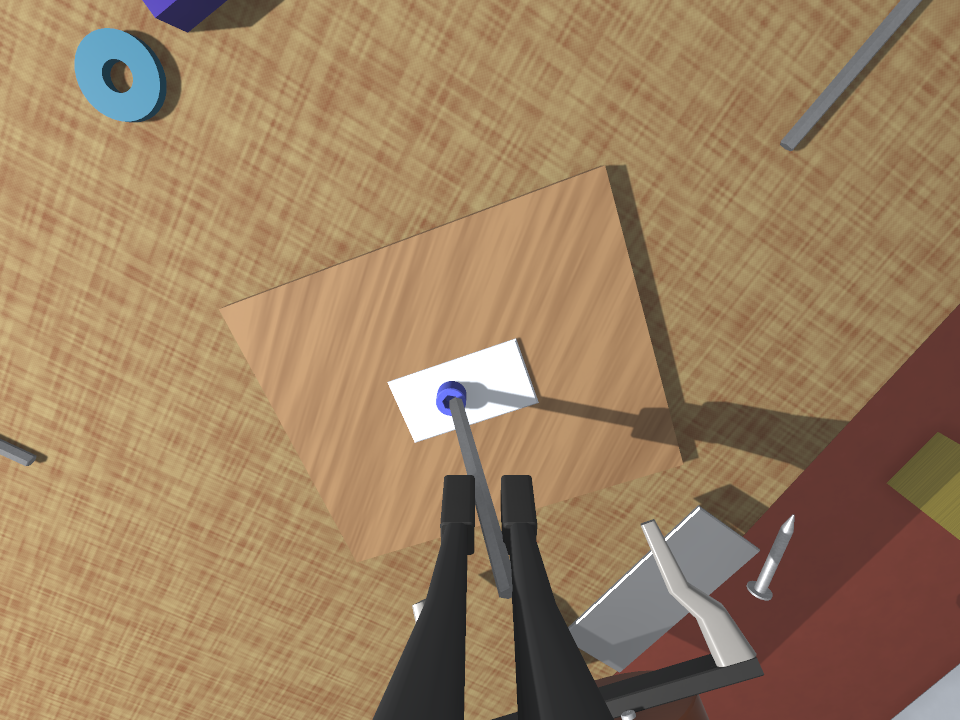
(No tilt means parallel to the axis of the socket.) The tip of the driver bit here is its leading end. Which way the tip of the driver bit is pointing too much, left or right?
It points too much to the left.
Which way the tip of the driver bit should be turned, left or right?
It should be turned to the right.
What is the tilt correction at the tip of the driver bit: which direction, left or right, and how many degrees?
Right, 14°
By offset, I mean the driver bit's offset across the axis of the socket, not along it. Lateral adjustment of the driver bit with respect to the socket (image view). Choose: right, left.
Left
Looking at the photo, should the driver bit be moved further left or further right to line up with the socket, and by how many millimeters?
Further left, 1.7 mm
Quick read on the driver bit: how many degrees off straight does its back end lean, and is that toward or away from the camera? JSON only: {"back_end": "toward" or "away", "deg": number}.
{"back_end": "away", "deg": 12}
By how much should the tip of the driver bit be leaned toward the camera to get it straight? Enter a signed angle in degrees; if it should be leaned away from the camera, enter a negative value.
-12°
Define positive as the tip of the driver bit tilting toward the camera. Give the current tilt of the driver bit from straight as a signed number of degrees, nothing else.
12
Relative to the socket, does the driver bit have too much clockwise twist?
Yes.
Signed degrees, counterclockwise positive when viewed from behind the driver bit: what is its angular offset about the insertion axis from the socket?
-20
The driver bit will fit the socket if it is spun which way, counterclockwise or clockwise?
counterclockwise
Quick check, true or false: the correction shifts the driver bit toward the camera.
False
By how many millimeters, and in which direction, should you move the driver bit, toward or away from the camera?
0.7 mm away from the camera
